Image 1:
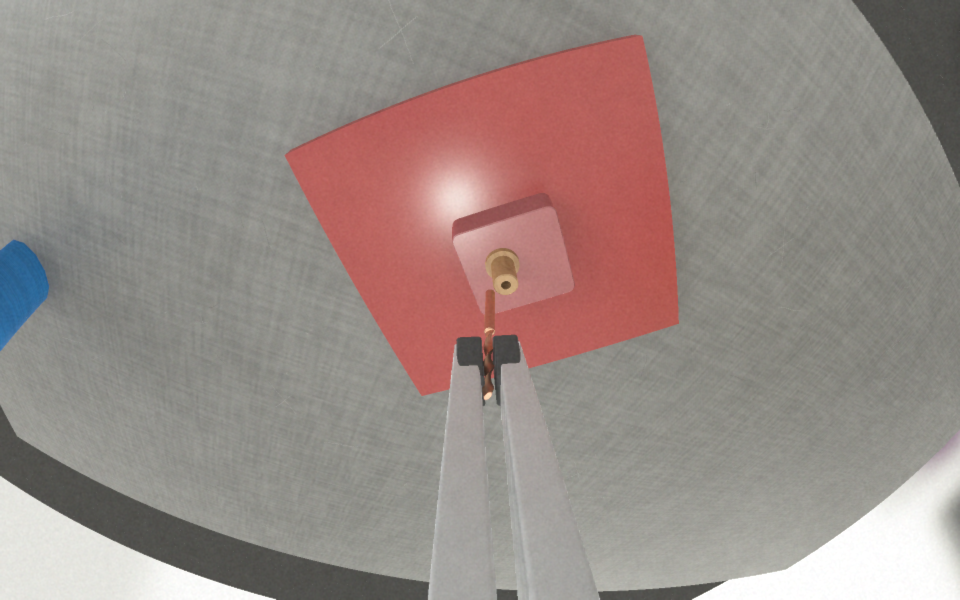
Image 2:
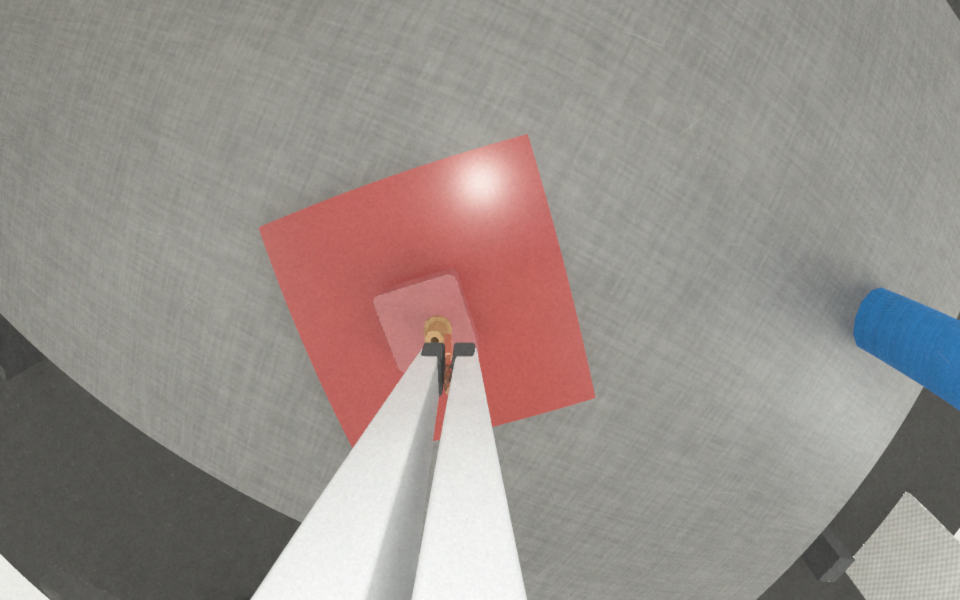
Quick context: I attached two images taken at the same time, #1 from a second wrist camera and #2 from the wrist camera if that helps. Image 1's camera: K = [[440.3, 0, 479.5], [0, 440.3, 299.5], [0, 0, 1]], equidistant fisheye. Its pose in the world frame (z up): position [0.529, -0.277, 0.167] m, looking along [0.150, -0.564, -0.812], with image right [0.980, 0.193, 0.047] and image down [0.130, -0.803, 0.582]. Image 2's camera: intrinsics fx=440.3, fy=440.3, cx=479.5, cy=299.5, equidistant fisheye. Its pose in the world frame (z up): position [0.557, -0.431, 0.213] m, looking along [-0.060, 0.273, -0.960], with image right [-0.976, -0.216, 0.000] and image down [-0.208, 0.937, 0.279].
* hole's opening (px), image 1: (505, 285)
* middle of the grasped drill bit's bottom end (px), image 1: (490, 292)
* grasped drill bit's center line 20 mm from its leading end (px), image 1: (489, 328)
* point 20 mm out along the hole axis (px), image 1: (511, 320)
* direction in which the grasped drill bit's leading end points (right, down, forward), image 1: [0.03, -0.59, 0.81]
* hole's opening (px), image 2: (434, 340)
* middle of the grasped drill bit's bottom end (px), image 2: (447, 336)
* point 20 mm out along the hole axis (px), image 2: (429, 359)
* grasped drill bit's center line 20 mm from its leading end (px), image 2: (448, 355)
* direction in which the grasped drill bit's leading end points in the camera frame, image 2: [-0.08, -0.28, 0.96]
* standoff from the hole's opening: 0.9 mm
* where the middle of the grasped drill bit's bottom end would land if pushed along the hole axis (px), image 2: (447, 336)
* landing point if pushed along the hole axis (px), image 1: (490, 291)
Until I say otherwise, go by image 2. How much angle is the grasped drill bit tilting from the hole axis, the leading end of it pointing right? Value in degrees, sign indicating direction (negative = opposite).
-4
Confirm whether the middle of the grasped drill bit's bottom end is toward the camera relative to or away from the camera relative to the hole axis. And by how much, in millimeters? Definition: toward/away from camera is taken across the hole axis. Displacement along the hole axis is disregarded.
toward, 3.6 mm
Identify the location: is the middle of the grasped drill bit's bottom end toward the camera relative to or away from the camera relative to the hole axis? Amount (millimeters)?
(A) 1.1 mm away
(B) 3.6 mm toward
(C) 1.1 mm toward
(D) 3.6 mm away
B
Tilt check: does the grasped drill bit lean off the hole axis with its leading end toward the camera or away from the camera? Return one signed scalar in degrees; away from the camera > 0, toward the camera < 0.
1
